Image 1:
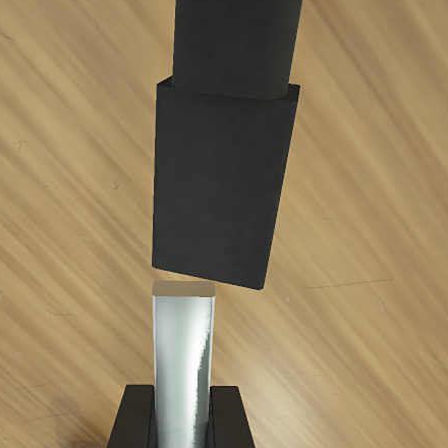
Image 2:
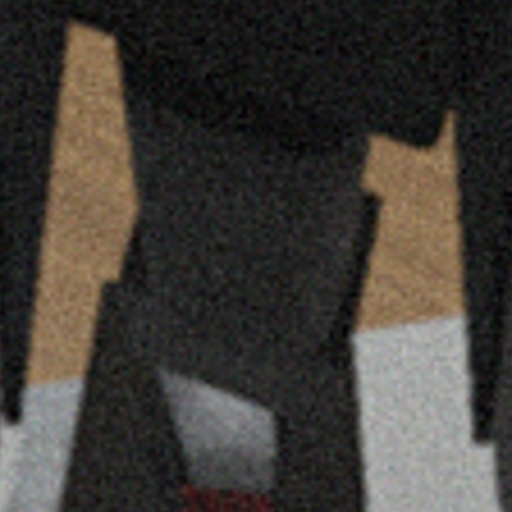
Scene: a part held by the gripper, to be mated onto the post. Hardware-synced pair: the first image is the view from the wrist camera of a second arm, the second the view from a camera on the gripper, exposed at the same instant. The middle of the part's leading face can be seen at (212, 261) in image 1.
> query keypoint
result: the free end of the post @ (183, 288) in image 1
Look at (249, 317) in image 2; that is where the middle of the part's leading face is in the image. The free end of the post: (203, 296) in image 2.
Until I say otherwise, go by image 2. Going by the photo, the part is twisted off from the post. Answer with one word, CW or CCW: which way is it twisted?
CW

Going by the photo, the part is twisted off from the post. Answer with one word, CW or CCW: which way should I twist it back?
CCW

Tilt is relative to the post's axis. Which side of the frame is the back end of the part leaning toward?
Right

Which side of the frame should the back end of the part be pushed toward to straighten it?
Left

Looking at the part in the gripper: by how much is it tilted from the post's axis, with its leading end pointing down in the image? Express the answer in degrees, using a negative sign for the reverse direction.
-1

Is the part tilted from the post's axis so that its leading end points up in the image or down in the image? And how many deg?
Up, 1°

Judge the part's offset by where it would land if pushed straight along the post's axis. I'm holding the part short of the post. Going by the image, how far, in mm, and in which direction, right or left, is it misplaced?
3.1 mm, right

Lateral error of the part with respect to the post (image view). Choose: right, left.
Right

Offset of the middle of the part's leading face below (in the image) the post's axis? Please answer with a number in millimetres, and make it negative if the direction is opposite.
+2.1

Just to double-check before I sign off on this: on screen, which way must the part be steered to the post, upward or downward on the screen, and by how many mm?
Upward, 2.1 mm
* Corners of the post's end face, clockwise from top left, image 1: (153, 280), (214, 281), (215, 297), (151, 296)
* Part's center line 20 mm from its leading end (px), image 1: (232, 78)
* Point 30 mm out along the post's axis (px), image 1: (187, 19)
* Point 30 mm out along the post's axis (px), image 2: (170, 152)
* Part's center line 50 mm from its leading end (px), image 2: (257, 55)
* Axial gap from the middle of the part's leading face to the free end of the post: 5.3 mm
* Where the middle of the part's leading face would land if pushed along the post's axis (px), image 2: (253, 338)
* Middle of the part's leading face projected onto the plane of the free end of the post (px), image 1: (210, 298)

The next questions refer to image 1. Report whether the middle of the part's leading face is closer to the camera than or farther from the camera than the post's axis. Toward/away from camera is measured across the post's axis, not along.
Closer

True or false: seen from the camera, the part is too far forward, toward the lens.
True
